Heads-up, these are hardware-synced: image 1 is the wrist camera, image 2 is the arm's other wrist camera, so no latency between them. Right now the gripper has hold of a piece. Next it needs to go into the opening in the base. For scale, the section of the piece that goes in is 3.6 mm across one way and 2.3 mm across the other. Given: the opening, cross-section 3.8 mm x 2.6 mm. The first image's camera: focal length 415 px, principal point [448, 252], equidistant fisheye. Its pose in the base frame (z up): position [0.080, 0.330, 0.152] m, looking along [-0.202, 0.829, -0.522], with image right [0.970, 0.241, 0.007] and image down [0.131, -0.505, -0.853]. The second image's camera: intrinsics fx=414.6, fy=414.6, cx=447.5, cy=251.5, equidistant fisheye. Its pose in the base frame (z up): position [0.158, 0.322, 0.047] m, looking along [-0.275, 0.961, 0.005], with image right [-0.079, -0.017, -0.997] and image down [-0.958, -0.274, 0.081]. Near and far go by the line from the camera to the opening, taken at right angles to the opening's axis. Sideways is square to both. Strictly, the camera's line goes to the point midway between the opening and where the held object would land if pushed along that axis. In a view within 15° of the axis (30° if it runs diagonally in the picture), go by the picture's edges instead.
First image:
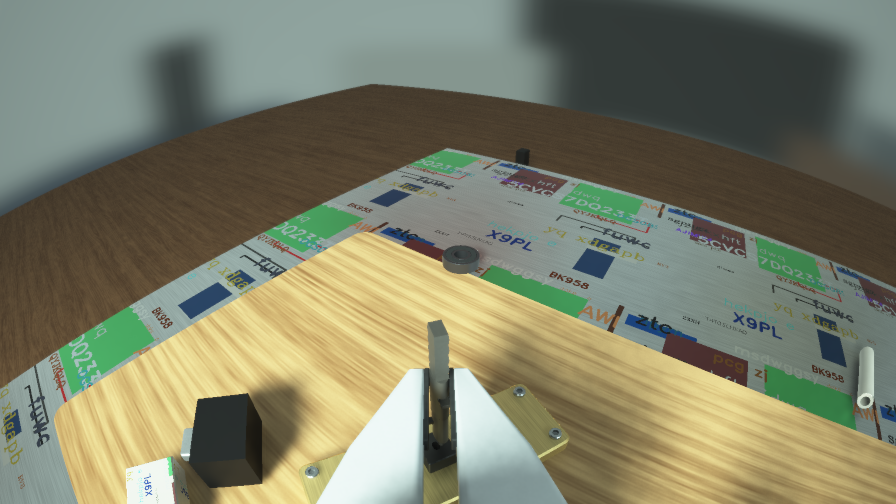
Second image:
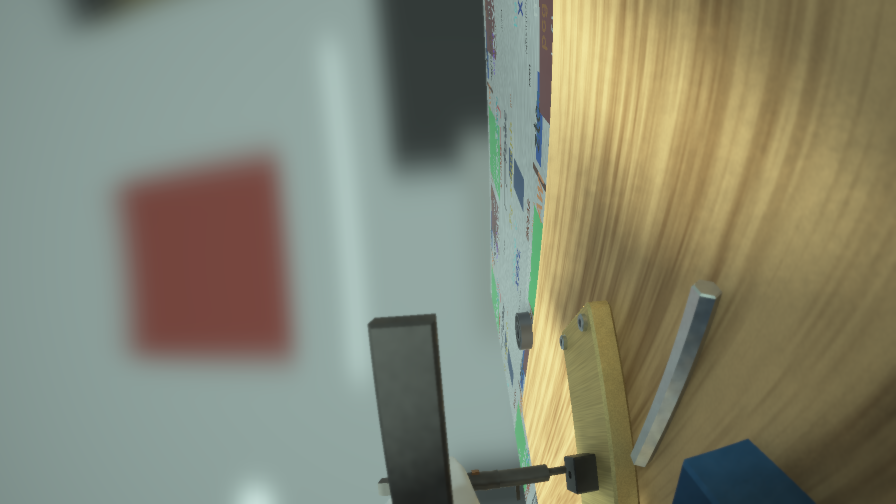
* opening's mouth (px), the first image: [435, 445]
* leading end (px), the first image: [440, 441]
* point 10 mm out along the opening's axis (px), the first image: [435, 431]
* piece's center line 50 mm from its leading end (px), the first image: [438, 350]
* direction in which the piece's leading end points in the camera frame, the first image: [0.00, 0.85, 0.53]
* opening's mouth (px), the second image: [569, 474]
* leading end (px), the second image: [565, 469]
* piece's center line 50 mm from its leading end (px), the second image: [407, 486]
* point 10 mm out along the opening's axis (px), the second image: [539, 479]
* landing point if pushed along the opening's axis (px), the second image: [569, 468]
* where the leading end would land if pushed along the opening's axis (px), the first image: [440, 443]
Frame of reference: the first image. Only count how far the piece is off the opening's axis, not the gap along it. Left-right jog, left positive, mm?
1.8 mm
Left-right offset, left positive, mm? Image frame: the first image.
-1.8 mm
